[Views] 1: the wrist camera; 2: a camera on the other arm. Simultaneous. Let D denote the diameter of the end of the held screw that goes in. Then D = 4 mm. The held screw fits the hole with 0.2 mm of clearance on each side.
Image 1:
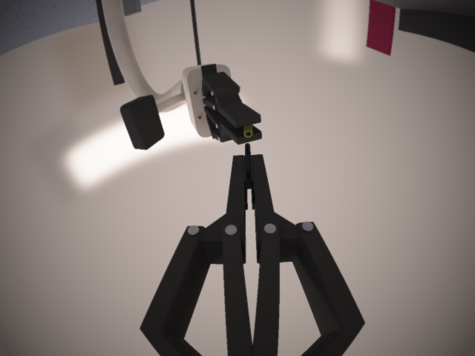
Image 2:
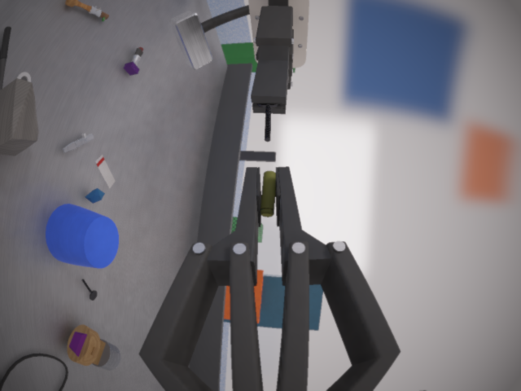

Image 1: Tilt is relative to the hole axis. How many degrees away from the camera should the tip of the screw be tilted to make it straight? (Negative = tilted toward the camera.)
-2.4°

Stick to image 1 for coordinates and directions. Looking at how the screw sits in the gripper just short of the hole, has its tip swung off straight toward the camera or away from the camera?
Its tip has swung 2.4° away from the camera.

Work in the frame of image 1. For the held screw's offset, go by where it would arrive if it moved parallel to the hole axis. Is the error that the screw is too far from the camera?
No

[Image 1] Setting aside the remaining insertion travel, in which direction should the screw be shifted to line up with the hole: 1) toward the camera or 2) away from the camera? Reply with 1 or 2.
2
